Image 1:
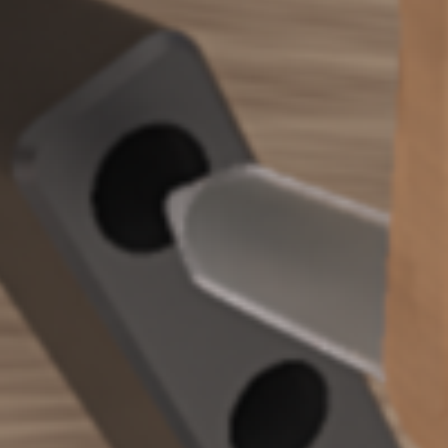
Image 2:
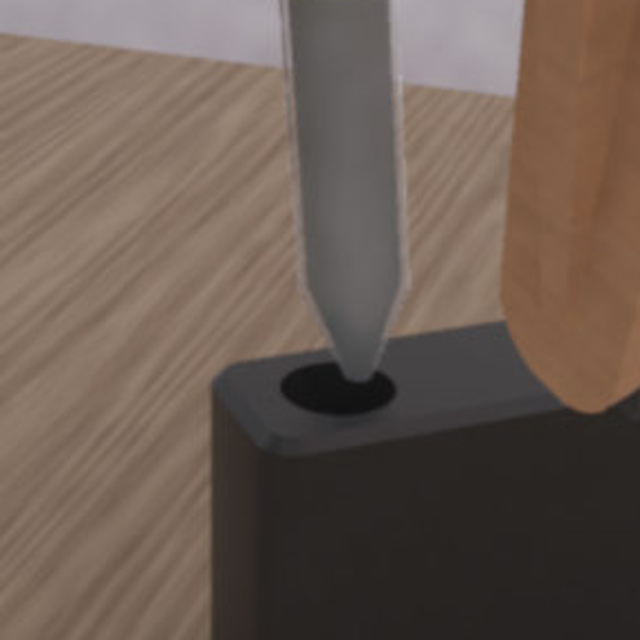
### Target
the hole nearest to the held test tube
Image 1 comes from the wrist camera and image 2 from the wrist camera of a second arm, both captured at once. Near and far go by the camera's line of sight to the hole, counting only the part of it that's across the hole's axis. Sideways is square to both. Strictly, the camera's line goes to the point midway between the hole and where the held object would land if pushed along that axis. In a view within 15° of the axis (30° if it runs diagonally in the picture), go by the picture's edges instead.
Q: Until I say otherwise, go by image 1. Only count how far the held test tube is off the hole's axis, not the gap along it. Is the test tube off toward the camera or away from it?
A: away

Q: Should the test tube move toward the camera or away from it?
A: toward

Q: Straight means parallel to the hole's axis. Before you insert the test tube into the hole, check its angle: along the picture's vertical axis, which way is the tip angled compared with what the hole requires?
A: Down

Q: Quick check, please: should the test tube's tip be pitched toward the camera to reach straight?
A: Yes

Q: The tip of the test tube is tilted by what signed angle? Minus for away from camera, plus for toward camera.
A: -4.0°
